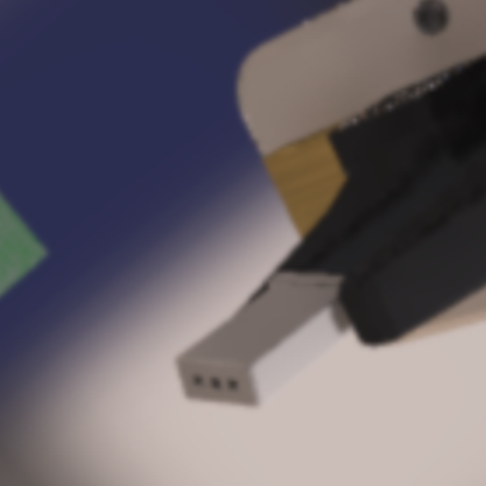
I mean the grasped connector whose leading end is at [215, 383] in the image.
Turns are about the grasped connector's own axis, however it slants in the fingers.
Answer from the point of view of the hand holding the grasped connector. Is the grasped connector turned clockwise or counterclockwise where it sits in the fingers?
counterclockwise
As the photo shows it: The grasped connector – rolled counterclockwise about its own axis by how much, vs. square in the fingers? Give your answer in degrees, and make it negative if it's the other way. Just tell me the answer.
-18
